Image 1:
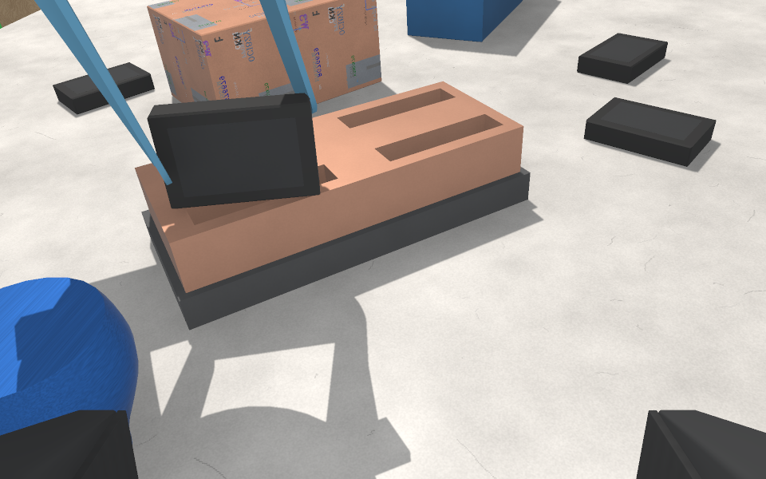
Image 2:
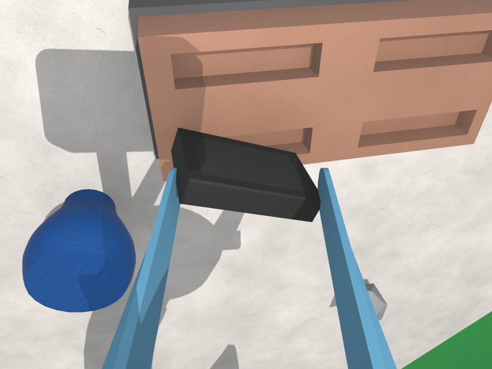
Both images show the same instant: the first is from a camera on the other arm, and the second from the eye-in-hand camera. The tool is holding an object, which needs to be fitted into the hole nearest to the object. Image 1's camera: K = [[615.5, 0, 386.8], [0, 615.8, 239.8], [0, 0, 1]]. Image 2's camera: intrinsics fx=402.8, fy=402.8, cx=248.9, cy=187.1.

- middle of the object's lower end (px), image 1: (247, 195)
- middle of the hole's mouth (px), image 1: (263, 192)
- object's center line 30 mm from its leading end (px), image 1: (234, 125)
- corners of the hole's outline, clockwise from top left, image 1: (185, 207), (323, 164), (338, 178), (194, 225)
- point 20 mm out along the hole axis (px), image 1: (254, 148)
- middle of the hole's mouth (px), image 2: (248, 147)
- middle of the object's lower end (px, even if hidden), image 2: (235, 150)
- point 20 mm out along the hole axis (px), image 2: (258, 173)
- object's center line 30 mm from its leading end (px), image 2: (251, 190)
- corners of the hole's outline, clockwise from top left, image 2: (181, 141), (312, 127), (309, 153), (185, 167)
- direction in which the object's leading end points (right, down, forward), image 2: [-0.23, -0.60, 0.77]
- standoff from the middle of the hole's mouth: 1.1 mm
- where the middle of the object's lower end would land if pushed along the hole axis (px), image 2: (235, 149)
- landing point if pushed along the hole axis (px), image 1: (248, 197)
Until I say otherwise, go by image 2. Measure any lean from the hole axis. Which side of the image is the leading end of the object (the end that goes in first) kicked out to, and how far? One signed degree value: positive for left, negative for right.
2.6°
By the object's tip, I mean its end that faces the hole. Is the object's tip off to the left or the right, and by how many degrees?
The left, 2.6°
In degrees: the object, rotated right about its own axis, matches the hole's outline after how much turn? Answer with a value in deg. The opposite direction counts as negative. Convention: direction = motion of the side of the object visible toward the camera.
-21.7
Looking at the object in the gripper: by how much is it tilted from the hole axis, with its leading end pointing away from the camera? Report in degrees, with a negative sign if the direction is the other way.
1.1
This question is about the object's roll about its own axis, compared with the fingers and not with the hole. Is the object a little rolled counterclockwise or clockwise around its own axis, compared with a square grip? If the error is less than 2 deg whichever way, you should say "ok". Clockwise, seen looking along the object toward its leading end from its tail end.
clockwise
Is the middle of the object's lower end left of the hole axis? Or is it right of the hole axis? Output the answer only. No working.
left
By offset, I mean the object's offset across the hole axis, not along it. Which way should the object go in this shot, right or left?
It should go right.
